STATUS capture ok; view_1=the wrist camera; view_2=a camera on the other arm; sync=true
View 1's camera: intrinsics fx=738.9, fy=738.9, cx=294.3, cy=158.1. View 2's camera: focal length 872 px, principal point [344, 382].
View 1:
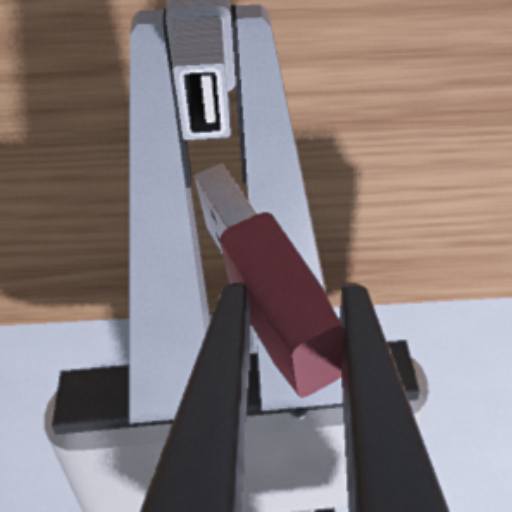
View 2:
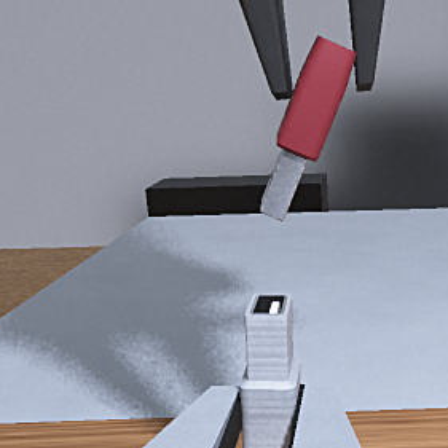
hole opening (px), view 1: [203, 103]
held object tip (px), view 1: [214, 195]
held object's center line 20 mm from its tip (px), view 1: [277, 294]
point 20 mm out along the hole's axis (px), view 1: [204, 192]
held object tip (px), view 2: [271, 210]
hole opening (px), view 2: [269, 304]
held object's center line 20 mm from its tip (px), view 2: [312, 106]
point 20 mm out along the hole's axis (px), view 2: [266, 201]
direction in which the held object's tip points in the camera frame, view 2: [-0.39, 0.86, 0.33]
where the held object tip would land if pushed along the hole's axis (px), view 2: [274, 307]
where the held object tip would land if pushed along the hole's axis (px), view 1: [211, 113]
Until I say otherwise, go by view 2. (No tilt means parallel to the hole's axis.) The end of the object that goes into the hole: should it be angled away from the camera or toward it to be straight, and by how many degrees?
Toward the camera, 2°
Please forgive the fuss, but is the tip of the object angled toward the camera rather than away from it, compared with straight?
No
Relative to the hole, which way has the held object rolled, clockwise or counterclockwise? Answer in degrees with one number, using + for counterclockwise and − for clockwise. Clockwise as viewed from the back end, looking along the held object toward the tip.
5
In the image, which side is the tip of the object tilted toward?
Left
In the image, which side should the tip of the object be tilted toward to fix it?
Right
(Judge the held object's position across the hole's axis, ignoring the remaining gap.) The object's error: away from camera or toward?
Toward the camera.
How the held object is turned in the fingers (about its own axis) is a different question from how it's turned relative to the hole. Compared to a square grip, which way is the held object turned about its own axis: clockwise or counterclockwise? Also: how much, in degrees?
5 deg counterclockwise
